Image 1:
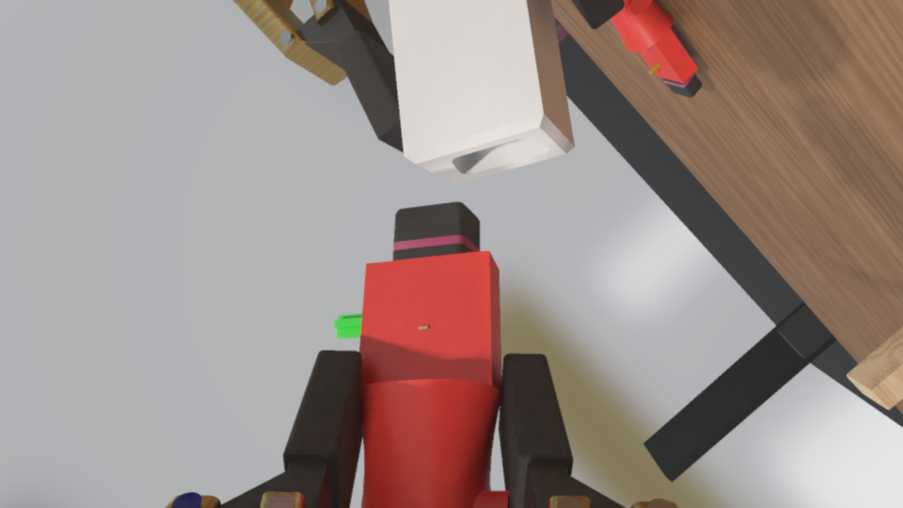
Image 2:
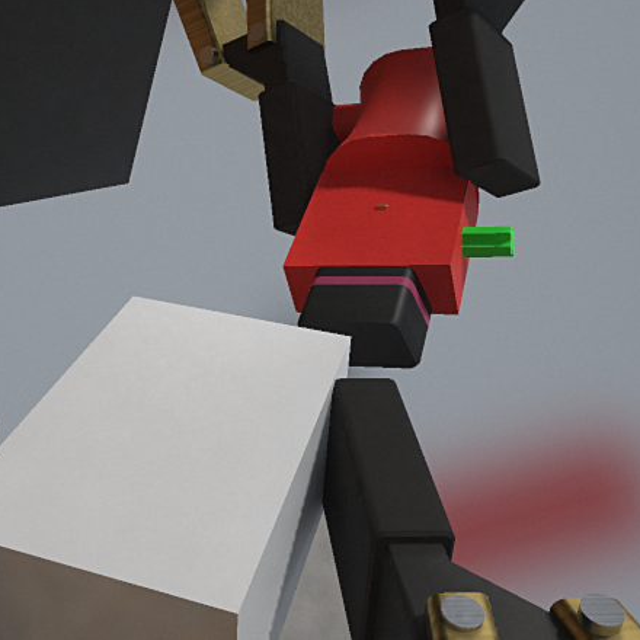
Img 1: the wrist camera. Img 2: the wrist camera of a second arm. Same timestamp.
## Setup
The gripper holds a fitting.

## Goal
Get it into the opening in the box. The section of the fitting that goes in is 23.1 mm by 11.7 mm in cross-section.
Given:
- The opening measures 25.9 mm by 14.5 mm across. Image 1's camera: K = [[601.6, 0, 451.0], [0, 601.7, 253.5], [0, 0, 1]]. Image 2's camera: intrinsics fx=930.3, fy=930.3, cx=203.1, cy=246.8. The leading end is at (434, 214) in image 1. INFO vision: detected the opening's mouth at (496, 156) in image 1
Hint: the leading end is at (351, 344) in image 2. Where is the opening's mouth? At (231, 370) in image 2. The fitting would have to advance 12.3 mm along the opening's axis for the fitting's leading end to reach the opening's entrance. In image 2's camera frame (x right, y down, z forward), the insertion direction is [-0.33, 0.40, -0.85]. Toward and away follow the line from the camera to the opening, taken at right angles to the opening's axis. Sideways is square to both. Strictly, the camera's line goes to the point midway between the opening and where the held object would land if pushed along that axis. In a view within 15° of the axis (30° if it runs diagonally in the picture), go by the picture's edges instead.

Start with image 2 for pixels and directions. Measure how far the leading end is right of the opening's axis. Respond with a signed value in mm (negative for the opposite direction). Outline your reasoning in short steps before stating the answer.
Leading end at (351, 344), opening at (231, 370)
Gap along the axis ≈ 12.3 mm
Pushed straight in, it lands at (337, 380)
Its miss has a component of 99.8 px right
Scale that way ≈ 5.81 px/mm
Offset = 99.8 / 5.81 = 17.2 mm
Answer: 17.2
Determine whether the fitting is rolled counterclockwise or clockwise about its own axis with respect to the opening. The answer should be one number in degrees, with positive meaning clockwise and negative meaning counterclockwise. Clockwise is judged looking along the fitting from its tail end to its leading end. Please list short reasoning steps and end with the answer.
Across its leading end, its midline runs from (295, 343) to (411, 346)
Matched to the opening, that would run from (294, 333) to (412, 356)
So it's rolled about 13° clockwise
Answer: 13
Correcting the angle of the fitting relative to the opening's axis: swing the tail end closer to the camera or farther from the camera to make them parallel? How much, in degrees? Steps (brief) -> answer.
Leading end at (351, 344)
50 mm back along its center line: (400, 187)
If it were straight, that would be at (395, 236)
The difference has a component of 49.6 px closer to the camera
At about 4.14 px/mm, that's 49.6 / 4.14 = 12.0 mm
Its tail end leans asin(12.0 / 50) = 14° that way, so its leading end points farther from the camera
Answer: farther, 14°
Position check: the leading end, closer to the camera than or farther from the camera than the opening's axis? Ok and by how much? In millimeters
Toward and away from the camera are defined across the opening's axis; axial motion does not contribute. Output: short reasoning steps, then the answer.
Image 2: leading end at (351, 344), opening at (231, 370)
Image 1: leading end at (434, 214), opening at (496, 156)
Let g be the gap along the axis, d the offset away from image 2's camera, and s the offset to the right in image 2
s ≈ 17.2 mm
In image 2 it looks 15.3 mm out along the axis: 0.6 g - 0.8 d + 0.07 s = 15.3
In image 1 it looks 13.0 mm out along the axis: 0.94 g + 0.27 d + 0.22 s = 13.0
Solving: g = 12.2 mm, d = -8.4 mm
Answer: closer, 8.4 mm
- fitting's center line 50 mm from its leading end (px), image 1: (429, 401)
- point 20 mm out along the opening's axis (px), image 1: (506, 229)
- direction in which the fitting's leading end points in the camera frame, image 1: [0.01, -0.91, 0.42]
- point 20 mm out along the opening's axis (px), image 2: (262, 317)
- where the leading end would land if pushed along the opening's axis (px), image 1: (430, 172)
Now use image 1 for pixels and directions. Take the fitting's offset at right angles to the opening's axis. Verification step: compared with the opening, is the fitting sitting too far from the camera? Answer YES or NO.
YES
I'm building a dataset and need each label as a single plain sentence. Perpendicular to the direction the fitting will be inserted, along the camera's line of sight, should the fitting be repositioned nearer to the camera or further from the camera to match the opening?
It should be repositioned nearer to the camera.
